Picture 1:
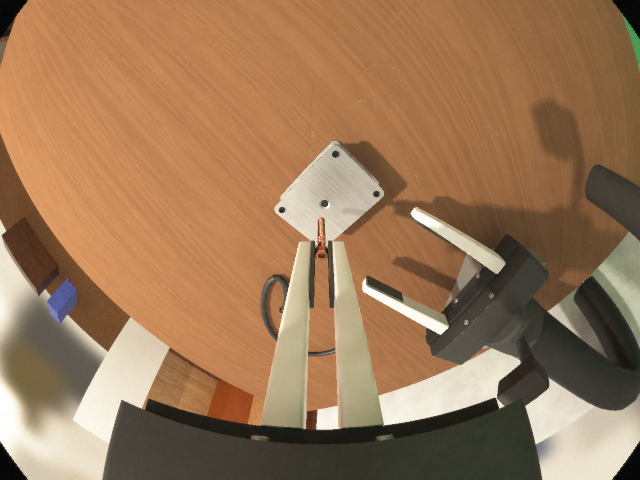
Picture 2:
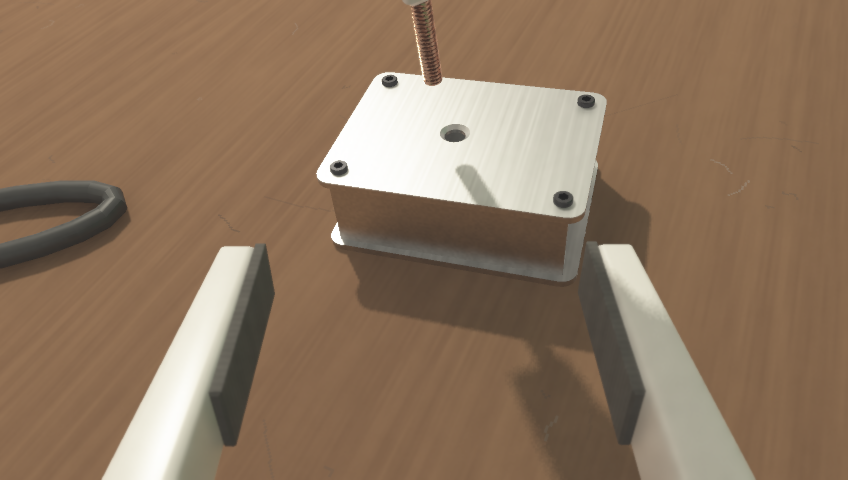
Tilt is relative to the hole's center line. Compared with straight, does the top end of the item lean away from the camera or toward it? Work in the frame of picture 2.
toward
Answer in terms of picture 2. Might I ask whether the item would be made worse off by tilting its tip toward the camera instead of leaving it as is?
No
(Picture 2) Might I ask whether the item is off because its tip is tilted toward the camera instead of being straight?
No
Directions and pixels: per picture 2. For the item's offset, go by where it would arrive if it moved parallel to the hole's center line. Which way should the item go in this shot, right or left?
It should go right.
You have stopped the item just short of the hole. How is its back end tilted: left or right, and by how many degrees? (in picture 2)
Left, 3.9°
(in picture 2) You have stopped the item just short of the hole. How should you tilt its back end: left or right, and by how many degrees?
Right, 3.9°
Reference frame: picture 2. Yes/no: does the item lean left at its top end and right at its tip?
yes
